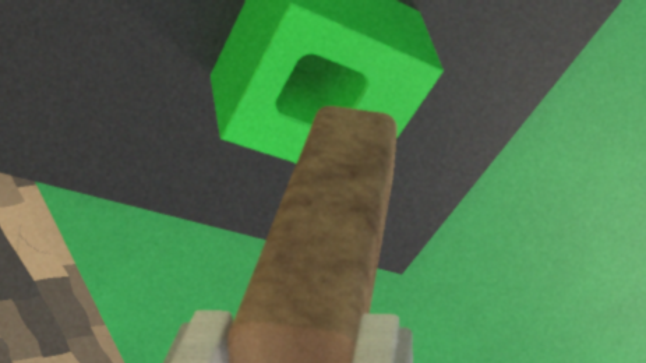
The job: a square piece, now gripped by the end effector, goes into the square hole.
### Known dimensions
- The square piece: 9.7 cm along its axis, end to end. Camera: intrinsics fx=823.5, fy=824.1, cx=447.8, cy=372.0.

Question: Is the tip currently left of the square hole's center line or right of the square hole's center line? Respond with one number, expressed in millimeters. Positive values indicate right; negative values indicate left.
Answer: +5.1

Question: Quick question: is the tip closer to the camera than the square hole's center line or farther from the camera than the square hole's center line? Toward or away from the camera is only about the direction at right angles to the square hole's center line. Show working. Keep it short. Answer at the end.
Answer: Tip at x=355, y=147, square hole at x=321, y=95
Gap along the axis ≈ 28.3 mm
Pushed straight in, it lands at x=335, y=79
Its miss has a component of 11.5 px closer to the camera
Scale that way ≈ 3.02 px/mm
Offset = 11.5 / 3.02 = 3.8 mm
Answer: Closer

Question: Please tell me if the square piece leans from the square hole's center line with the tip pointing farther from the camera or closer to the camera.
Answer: Farther

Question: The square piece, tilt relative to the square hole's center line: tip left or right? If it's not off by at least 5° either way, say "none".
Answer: Right

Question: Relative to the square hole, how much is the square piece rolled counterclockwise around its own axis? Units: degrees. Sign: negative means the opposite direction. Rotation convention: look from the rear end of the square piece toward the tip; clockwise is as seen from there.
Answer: +25

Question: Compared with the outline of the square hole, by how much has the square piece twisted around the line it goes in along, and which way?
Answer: Anticlockwise, 25°.

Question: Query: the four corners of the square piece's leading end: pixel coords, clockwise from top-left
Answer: x=319, y=106, x=394, y=116, x=388, y=185, x=317, y=176

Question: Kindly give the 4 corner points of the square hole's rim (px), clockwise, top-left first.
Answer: x=304, y=50, x=371, y=78, x=336, y=134, x=270, y=111

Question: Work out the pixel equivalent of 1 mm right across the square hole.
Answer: 3.6

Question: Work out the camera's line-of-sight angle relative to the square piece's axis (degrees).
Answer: 24°

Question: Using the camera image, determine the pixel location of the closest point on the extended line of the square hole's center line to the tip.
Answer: x=339, y=162

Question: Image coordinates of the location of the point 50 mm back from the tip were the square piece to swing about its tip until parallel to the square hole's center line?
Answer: x=397, y=292
